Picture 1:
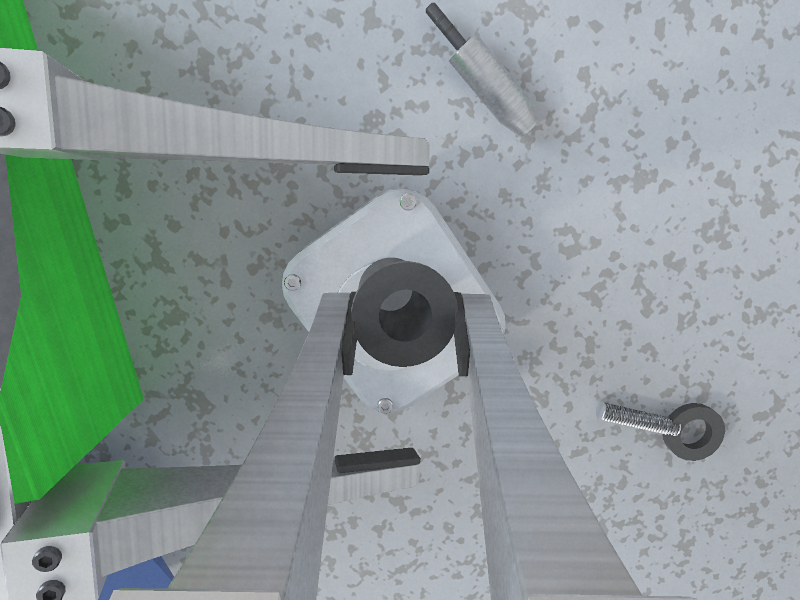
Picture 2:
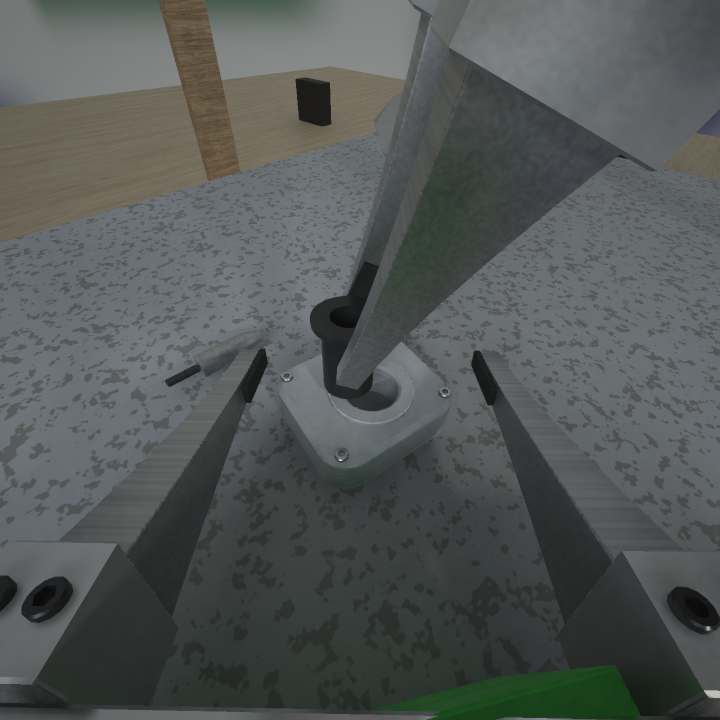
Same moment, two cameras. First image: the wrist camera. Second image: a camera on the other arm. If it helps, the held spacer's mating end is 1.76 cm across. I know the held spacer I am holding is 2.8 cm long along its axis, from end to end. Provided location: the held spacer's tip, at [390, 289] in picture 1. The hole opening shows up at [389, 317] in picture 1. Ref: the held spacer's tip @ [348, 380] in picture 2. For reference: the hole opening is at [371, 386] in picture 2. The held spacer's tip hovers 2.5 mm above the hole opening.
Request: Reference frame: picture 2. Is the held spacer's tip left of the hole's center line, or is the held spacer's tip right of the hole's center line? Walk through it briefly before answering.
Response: Tip at [348, 380], hole at [371, 386]
Gap along the axis ≈ 2.5 mm
Pushed straight in, it lands at [348, 385]
Its miss has a component of 23.1 px left
Scale that way ≈ 2.74 px/mm
Offset = 23.1 / 2.74 = 8.4 mm
Answer: left
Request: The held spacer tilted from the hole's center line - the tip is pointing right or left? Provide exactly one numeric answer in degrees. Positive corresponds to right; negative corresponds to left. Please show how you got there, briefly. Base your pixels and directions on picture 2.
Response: Tip at [348, 380]
20 mm back along its center line: [348, 337]
If it were straight, that would be at [348, 340]
The difference has a component of 0.1 px right
At about 3.12 px/mm, that's 0.1 / 3.12 = 0.0 mm
Its back end leans asin(0.0 / 20) = 0° that way
Answer: 0
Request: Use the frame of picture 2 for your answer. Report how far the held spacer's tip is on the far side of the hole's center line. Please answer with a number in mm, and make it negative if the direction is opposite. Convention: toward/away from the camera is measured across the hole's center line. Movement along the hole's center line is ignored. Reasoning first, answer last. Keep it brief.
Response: Picture 2: tip at [348, 380], hole at [371, 386]
Picture 1: tip at [390, 289], hole at [389, 317]
Let g be the gap along the axis, d the offset away from picture 2's camera, and s the offset to the right in picture 2
s ≈ -8.4 mm
In picture 2 it looks 1.4 mm out along the axis: 0.63 g + 0.78 d + 0.04 s = 1.4
In picture 1 it looks 1.2 mm across the axis (right is positive): 0.99 d - 0.12 s = 1.2
Solving: g = 2.5 mm, d = 0.2 mm
Answer: 0.2
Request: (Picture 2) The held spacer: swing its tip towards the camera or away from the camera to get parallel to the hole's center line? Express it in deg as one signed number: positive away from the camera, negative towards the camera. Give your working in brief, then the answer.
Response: If it were straight, the held spacer would be seen about 40° from end-on
It's seen about 45° from end-on
Its back end leans 45 - 40 = 5° away from the camera, so its tip points towards the camera
Answer: 5
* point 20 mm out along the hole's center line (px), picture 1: [391, 338]
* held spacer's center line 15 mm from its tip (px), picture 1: [397, 302]
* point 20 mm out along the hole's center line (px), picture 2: [374, 347]
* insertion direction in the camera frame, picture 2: [-0.03, 0.69, 0.72]
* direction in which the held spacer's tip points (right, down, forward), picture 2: [-0.04, 0.75, 0.66]
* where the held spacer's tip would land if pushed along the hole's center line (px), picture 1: [390, 287]
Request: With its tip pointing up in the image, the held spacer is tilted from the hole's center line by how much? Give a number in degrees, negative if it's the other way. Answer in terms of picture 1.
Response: 0
